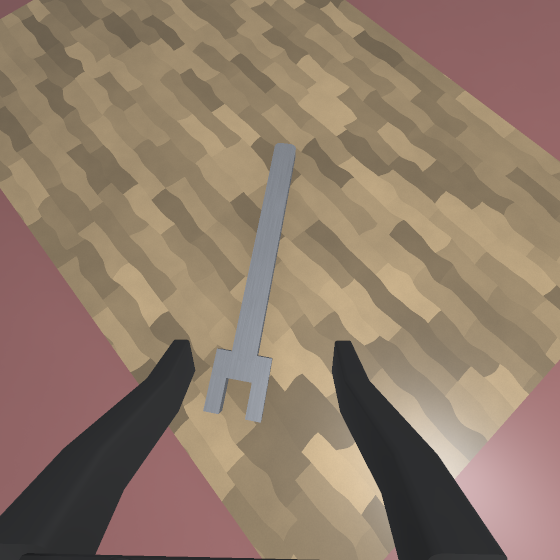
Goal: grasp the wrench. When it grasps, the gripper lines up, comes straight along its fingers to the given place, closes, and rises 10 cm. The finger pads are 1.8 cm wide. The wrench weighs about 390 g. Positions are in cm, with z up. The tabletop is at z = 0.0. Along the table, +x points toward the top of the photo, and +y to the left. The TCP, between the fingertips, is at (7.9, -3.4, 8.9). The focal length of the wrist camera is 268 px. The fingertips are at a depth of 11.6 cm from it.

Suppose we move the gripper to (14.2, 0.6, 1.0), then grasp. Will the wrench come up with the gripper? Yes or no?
No

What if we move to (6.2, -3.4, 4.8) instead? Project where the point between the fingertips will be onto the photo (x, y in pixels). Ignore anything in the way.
(268, 383)

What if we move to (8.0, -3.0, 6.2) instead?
(258, 352)

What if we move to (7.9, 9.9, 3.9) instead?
(56, 352)

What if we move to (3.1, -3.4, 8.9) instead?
(260, 482)
